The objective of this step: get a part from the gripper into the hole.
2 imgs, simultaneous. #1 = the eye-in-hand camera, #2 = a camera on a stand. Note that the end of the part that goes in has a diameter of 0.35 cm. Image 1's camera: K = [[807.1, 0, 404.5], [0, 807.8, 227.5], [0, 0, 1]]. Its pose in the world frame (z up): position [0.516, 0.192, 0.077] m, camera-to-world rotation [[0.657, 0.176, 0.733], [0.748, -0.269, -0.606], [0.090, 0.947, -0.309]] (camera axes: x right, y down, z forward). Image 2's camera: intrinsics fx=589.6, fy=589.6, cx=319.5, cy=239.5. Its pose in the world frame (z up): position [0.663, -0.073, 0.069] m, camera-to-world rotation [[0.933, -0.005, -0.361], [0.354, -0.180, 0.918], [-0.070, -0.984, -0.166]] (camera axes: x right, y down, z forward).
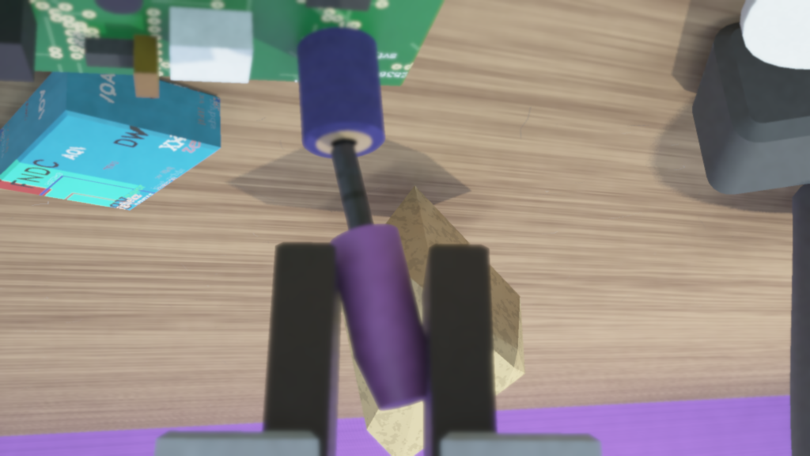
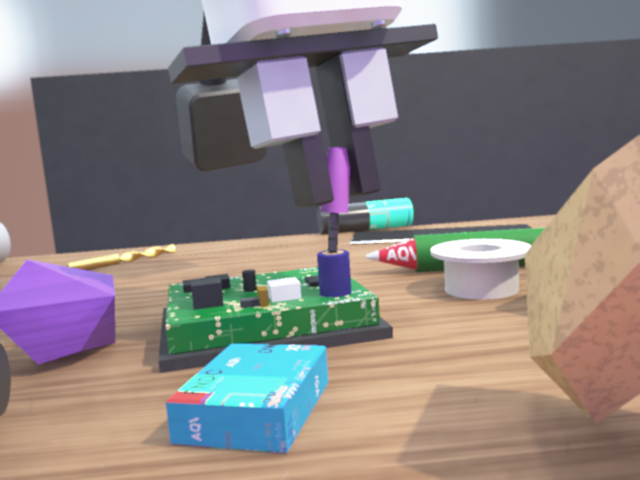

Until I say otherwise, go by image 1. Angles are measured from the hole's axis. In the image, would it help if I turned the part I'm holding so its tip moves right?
Yes
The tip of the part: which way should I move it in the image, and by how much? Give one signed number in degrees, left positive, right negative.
-8.4°
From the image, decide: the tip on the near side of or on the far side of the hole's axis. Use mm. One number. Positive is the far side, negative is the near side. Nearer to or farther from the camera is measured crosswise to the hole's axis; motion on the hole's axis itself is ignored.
+0.4
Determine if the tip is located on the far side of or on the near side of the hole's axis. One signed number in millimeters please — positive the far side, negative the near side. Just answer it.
+0.4
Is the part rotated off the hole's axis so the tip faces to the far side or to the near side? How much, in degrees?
far side, 2.0 degrees
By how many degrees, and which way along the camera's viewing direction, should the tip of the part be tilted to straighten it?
2.0° toward the camera
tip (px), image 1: (341, 146)
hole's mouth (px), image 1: (344, 143)
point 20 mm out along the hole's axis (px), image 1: (354, 281)
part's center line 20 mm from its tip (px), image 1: (373, 280)
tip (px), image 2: (332, 251)
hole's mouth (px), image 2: (332, 252)
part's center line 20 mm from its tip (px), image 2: (335, 195)
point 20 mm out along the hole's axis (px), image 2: (329, 196)
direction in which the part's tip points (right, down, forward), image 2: [-0.05, 1.00, 0.07]
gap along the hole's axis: 0.3 mm
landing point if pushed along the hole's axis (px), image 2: (332, 252)
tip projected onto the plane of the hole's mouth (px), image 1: (341, 144)
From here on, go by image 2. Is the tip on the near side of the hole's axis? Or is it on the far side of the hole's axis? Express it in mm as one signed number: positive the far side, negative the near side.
-0.5
